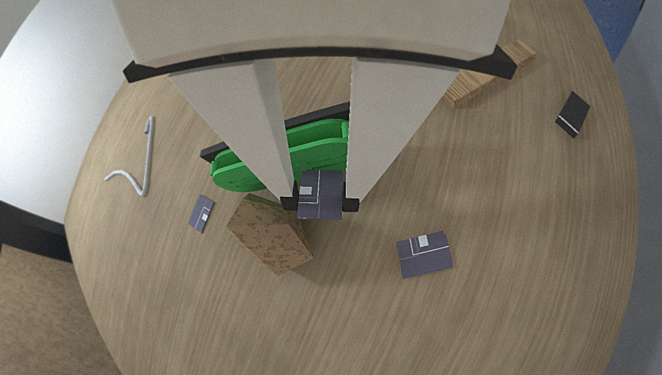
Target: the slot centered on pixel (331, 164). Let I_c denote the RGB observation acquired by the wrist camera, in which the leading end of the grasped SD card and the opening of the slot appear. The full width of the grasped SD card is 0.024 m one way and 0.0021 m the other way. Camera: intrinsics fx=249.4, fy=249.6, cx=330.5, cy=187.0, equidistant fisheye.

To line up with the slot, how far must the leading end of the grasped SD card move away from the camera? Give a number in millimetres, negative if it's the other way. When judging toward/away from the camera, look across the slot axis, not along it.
+1.2
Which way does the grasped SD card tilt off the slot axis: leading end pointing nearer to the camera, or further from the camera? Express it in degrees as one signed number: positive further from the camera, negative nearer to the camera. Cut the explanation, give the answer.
+12
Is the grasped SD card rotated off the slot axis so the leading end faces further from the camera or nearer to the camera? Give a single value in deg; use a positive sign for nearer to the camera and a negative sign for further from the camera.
-12
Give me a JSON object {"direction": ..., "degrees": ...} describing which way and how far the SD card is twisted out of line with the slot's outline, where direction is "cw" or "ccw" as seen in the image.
{"direction": "cw", "degrees": 19}
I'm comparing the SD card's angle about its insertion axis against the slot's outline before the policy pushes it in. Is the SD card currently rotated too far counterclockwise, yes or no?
No.
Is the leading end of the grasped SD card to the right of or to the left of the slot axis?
left
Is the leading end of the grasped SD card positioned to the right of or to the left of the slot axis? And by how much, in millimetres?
left, 5.7 mm
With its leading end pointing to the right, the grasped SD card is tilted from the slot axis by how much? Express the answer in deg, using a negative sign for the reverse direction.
+6
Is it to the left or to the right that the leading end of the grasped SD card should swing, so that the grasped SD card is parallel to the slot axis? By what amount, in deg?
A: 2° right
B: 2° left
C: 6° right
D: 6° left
D
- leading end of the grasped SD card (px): (322,170)
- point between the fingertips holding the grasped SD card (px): (320,204)
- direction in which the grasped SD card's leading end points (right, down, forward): [0.03, -0.84, 0.55]
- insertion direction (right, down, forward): [-0.07, -0.93, 0.36]
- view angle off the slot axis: 63°
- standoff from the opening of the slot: 4.1 mm
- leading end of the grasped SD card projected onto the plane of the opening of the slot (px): (321,164)
